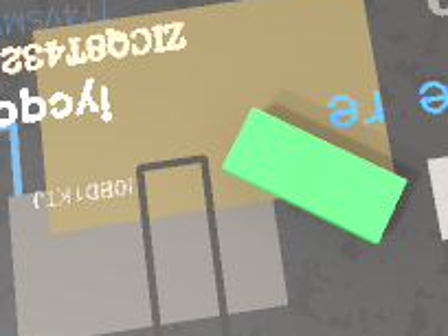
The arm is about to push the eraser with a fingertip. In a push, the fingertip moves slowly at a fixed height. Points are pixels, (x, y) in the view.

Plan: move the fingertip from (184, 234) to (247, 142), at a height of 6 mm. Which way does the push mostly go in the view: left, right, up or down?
up

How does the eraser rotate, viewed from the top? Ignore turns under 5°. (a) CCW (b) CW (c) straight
b
